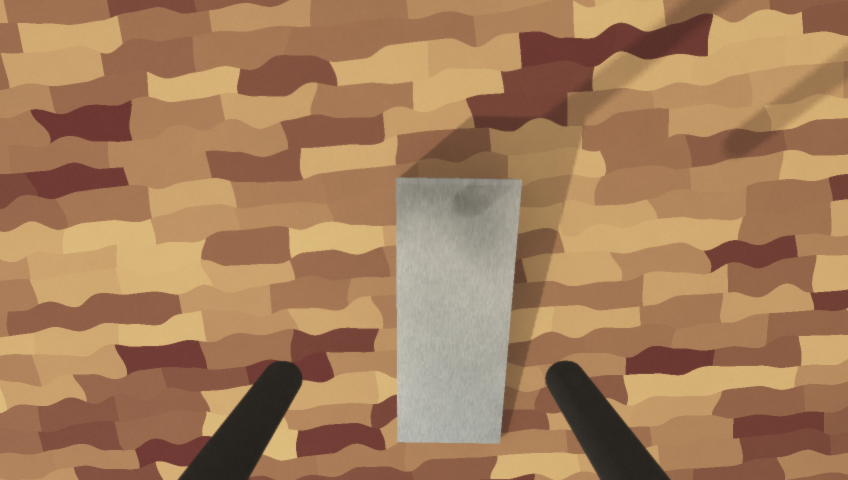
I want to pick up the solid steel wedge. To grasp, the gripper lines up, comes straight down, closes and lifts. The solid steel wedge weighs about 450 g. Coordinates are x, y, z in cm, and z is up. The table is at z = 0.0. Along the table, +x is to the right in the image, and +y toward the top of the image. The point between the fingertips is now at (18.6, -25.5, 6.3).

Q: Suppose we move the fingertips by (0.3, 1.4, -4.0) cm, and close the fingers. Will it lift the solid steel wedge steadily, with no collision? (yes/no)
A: no

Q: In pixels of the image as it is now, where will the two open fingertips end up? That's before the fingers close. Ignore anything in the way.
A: (338, 287) and (524, 287)
